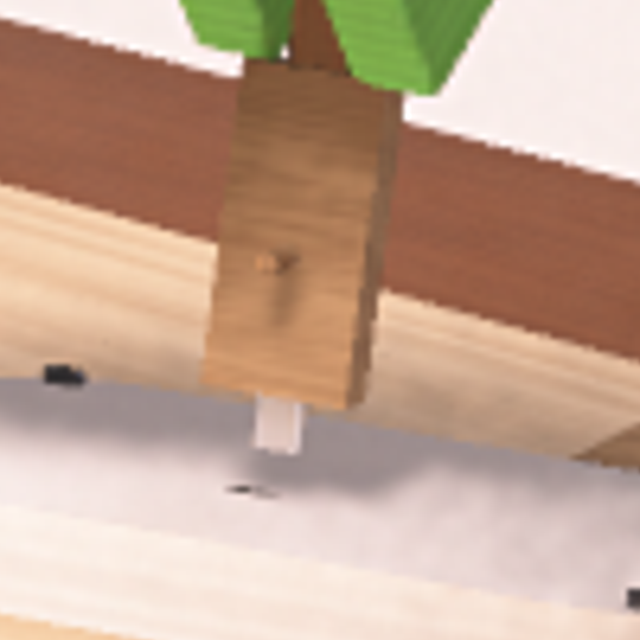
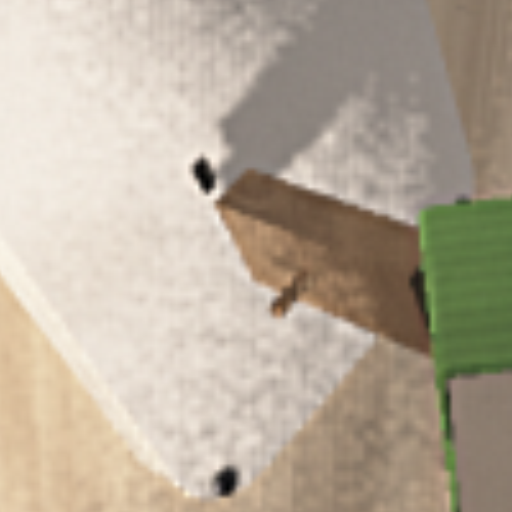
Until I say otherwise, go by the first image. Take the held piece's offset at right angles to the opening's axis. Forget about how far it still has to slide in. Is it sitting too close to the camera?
Yes
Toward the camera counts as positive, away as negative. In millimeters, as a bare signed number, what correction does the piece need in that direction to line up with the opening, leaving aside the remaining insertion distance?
-3
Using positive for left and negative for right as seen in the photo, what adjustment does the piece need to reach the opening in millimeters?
+2 mm
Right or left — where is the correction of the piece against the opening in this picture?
Left
